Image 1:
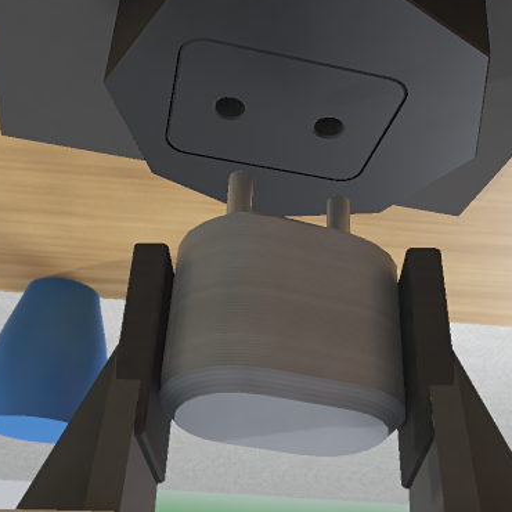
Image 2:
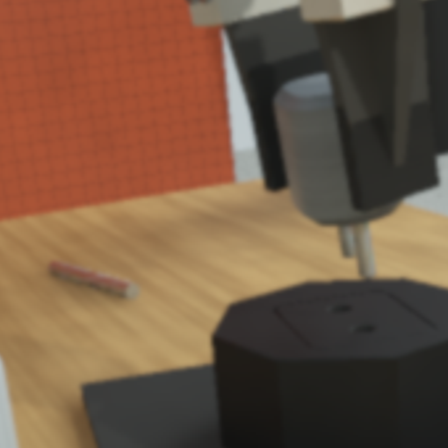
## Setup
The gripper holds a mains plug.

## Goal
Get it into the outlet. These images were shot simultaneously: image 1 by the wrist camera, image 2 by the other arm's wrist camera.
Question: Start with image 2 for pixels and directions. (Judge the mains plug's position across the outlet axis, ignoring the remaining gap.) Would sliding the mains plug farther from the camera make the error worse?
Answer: Yes
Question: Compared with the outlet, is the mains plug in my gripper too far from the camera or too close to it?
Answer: It's too far from the camera.
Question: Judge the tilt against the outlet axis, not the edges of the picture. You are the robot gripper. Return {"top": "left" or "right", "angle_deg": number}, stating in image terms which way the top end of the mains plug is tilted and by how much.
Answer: {"top": "left", "angle_deg": 6}
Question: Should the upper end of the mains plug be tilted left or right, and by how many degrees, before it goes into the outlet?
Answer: Right, 6 degrees
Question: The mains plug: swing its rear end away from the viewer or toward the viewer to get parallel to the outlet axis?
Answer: Away
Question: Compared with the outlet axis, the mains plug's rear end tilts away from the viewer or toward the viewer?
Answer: Toward
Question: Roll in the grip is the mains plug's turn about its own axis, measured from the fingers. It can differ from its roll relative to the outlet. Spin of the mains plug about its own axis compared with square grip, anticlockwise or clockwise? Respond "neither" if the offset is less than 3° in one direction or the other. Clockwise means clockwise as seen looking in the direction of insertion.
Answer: Clockwise
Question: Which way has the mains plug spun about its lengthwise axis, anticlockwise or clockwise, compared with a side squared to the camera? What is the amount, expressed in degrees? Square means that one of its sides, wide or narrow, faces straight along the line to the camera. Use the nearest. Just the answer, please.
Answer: 11° anticlockwise
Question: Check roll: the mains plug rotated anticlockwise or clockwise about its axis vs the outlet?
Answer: Clockwise
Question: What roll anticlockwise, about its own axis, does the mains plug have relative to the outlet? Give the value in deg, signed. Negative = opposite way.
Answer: -5
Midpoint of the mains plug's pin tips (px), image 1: (290, 189)
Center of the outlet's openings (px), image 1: (279, 118)
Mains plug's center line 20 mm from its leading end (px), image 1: (287, 279)
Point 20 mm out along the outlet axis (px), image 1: (274, 210)
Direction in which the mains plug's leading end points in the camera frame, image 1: [0.03, -0.85, 0.53]
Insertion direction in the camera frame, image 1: [0.05, -0.90, 0.43]
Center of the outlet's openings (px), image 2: (351, 318)
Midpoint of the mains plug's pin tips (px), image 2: (358, 265)
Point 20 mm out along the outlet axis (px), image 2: (347, 241)
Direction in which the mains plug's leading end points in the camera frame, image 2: [0.18, 0.91, 0.37]
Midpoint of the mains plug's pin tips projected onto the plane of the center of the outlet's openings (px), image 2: (361, 312)
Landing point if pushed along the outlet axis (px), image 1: (293, 134)
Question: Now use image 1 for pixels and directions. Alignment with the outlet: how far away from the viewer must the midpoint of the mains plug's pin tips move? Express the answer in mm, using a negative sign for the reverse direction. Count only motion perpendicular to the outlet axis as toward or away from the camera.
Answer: -4.6
